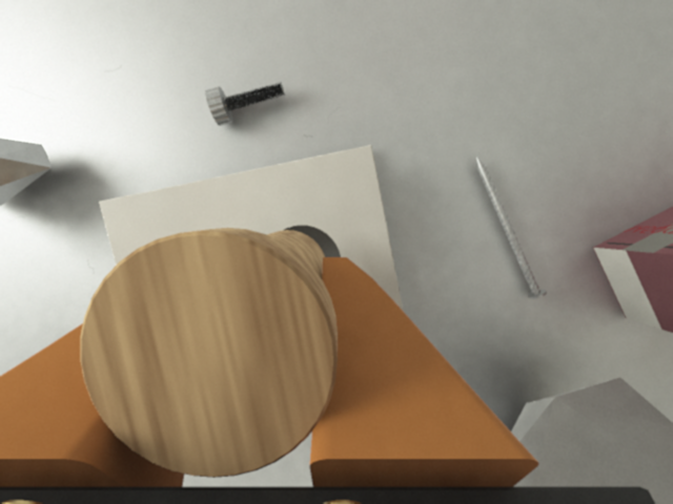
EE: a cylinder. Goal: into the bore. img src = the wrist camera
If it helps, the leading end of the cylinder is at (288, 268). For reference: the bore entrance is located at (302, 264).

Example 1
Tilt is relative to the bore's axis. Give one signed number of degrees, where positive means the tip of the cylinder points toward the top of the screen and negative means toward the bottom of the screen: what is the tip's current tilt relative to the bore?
2
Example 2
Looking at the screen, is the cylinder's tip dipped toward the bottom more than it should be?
No
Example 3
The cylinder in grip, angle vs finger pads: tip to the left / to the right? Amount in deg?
0°
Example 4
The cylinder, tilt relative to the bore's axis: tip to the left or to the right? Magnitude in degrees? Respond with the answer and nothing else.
1° right
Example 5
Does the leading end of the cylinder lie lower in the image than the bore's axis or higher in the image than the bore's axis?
Higher
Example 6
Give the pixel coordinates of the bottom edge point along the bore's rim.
(302, 303)
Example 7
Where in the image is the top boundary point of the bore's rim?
(301, 225)
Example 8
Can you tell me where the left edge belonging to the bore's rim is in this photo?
(262, 264)
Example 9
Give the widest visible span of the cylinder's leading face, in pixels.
66
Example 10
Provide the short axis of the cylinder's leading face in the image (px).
64
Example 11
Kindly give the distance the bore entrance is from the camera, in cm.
14.1 cm
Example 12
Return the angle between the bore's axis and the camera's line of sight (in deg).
8
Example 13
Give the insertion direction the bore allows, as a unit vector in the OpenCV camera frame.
[-0.01, -0.09, 1.00]
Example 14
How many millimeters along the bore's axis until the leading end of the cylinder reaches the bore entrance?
Unclear from nearly end-on: probably 10 to 25 mm. A side view would help.
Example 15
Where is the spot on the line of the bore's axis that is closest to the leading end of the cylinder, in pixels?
(297, 270)
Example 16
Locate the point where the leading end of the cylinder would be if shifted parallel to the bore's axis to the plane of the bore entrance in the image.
(294, 263)
